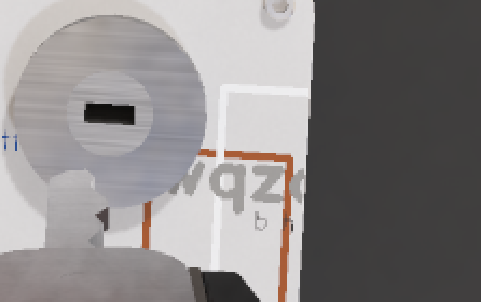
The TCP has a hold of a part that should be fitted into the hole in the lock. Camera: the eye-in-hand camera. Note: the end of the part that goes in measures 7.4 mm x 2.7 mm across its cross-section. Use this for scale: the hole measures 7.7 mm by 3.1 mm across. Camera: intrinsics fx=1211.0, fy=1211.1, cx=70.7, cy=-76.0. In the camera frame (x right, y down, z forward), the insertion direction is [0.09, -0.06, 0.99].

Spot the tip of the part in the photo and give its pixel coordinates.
(78, 180)

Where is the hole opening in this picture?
(109, 113)

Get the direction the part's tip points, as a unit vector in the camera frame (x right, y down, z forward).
[0.01, -0.13, 0.99]

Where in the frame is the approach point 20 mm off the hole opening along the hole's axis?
(101, 145)

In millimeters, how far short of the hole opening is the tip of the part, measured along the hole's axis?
Can't tell exactly from nearly end-on: probably 22 to 41 mm. A side view would settle it.

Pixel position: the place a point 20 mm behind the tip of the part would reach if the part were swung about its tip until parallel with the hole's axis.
(64, 227)

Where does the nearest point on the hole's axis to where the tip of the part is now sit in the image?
(97, 159)

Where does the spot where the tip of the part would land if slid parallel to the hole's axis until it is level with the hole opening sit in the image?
(93, 131)

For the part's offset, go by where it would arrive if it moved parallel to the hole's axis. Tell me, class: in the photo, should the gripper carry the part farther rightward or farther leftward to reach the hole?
It should carry it farther rightward.

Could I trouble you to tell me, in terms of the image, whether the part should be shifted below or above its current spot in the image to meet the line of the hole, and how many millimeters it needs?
Above, 2.8 mm

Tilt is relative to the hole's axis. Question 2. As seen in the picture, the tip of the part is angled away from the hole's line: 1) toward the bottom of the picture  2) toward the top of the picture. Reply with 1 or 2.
2

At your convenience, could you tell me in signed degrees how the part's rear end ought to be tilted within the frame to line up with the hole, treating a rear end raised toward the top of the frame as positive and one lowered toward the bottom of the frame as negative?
+4.0°

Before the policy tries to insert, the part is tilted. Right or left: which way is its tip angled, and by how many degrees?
Left, 4.6 degrees

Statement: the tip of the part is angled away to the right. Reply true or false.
false
